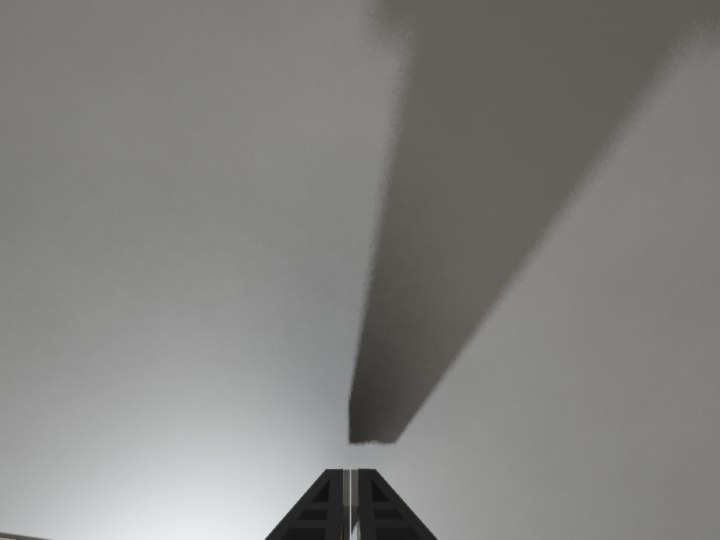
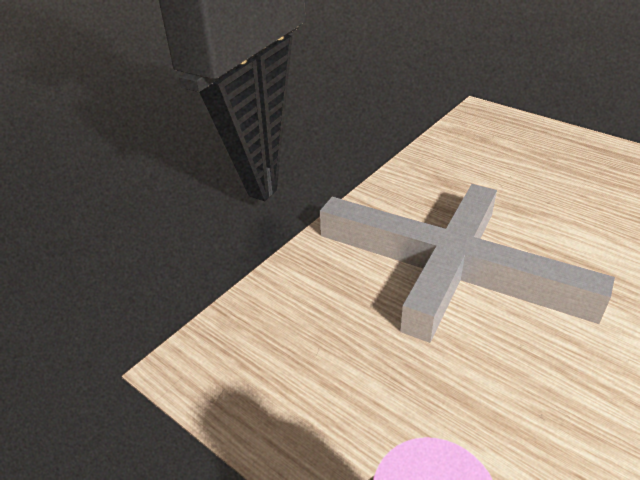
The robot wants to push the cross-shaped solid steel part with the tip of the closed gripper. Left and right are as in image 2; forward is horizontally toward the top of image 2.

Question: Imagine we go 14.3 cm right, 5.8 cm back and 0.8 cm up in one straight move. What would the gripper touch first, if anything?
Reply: The cross-shaped solid steel part
